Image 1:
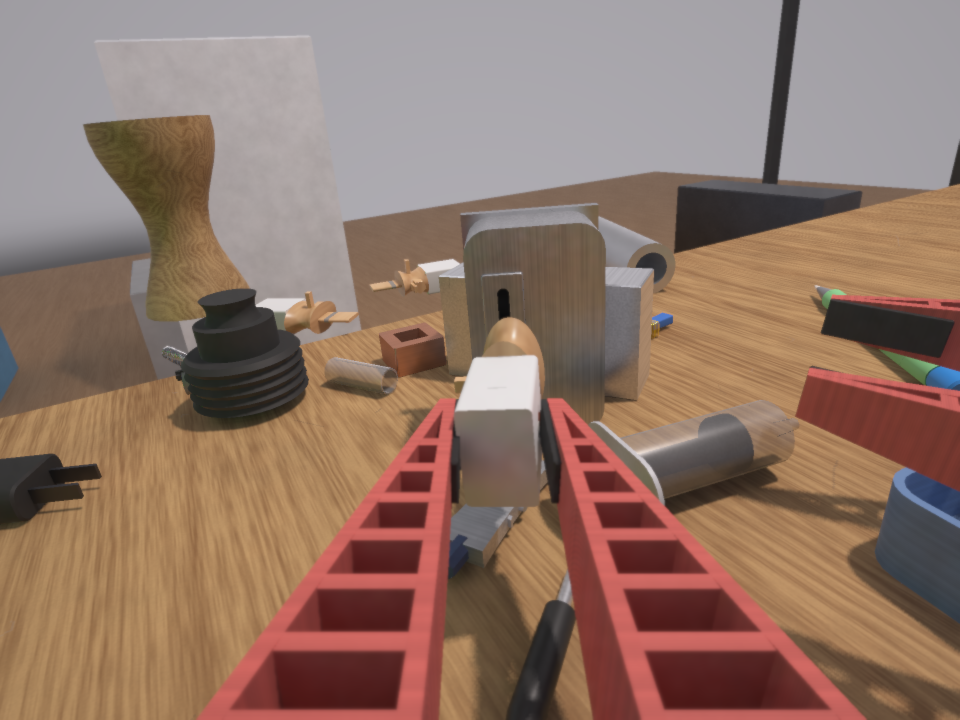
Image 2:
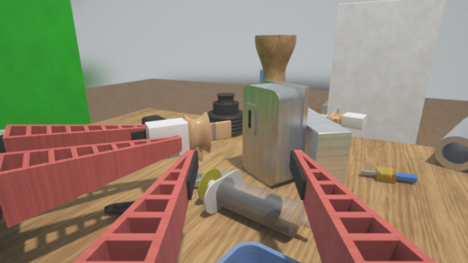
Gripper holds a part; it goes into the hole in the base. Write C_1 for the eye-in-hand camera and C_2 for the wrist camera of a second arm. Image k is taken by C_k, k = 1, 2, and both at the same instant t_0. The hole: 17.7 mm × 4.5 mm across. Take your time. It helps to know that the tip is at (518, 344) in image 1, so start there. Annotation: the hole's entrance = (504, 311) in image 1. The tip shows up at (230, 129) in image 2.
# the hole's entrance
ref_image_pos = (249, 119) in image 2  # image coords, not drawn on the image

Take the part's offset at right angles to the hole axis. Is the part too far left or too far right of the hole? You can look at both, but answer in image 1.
right

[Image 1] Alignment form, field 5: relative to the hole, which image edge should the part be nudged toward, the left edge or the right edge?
Left edge

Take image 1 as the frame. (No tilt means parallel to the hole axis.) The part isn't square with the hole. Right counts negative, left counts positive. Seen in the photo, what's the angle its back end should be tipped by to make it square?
-6°

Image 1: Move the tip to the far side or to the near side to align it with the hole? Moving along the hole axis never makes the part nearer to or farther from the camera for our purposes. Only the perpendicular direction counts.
Near side

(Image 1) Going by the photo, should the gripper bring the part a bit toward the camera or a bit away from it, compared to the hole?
A bit toward the camera, 4.6 mm.

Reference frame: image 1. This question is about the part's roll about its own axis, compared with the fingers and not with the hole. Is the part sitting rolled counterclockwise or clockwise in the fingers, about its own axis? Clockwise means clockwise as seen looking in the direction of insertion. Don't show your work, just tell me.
Counterclockwise

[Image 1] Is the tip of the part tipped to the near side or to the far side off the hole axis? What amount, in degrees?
0°
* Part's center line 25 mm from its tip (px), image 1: (512, 377)
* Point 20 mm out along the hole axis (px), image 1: (504, 330)
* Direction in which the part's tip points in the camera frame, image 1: [0.13, -0.41, 0.90]
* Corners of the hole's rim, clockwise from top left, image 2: (248, 109), (251, 110), (250, 129), (248, 127)
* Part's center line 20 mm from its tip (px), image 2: (208, 132)
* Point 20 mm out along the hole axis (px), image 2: (230, 122)
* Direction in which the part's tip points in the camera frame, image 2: [0.90, -0.14, 0.41]
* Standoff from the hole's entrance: 23.0 mm
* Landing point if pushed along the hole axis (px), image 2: (252, 125)
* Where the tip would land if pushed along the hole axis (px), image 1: (516, 321)

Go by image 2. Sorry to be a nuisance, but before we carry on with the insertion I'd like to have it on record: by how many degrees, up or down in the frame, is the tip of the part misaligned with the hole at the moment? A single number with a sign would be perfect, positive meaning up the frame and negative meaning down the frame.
-2°
